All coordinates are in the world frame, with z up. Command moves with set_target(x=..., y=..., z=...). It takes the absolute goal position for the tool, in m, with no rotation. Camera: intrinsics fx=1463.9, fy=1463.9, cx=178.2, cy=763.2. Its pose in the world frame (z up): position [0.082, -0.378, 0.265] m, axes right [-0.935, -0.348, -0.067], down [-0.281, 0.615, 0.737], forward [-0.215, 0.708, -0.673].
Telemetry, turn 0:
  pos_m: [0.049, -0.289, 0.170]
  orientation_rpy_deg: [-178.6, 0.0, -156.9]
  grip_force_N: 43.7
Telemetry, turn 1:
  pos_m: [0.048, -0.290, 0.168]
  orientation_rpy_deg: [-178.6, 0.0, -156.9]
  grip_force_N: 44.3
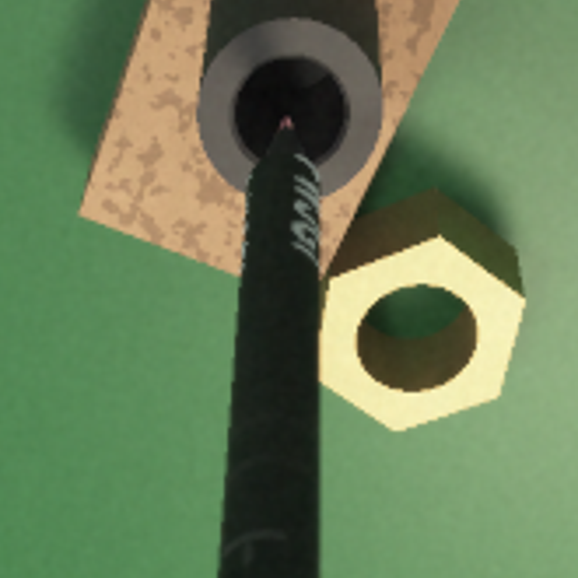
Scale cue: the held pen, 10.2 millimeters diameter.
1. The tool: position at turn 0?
[0.049, -0.289, 0.170]
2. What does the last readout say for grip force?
44.3 N
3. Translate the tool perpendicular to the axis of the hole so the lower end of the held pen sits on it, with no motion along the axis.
set_target(x=0.048, y=-0.290, z=0.168)
